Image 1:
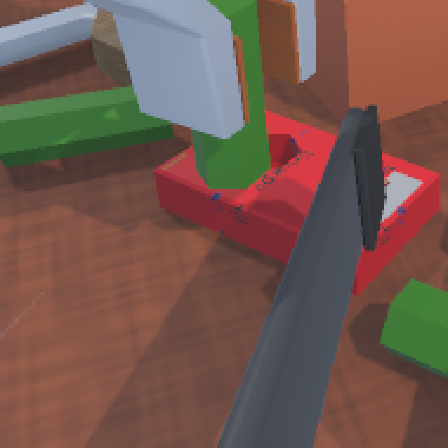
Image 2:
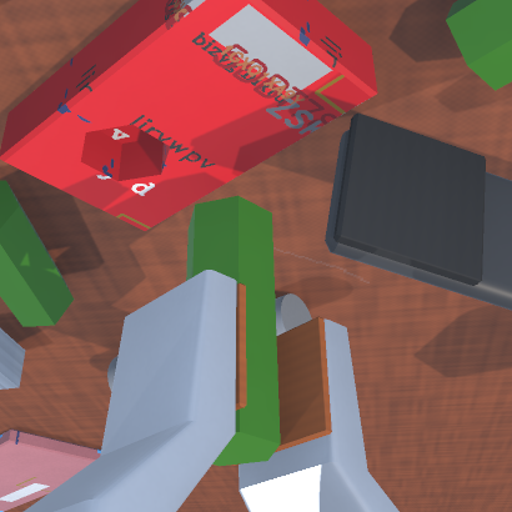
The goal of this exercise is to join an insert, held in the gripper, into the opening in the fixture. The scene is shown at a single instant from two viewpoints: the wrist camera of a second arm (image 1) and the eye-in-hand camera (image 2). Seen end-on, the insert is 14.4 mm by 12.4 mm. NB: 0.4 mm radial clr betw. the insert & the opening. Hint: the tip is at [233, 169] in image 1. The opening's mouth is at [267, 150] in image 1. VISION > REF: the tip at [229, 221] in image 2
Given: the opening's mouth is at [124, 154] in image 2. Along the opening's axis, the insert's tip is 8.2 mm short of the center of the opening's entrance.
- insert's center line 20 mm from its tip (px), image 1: [224, 83]
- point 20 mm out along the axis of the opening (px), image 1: [259, 73]
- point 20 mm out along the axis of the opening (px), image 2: [113, 262]
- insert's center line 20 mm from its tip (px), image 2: [229, 333]
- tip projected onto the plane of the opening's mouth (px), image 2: [229, 180]
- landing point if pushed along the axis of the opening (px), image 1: [238, 201]

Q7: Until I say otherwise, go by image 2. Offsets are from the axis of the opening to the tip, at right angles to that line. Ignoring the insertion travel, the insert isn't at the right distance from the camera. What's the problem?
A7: It's too far from the camera.

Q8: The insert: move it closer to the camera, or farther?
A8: Closer

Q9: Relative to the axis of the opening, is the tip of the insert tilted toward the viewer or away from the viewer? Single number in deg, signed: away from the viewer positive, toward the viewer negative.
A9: 1

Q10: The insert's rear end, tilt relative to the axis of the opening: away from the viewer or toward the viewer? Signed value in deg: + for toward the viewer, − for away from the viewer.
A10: 1

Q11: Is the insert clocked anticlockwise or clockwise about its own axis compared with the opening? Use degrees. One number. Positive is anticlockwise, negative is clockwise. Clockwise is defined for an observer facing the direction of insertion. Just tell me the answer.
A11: 4

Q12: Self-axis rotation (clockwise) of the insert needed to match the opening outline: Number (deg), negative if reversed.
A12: 4

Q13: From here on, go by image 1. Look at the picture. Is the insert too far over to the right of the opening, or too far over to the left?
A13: left

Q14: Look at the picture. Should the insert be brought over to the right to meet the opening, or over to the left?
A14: right
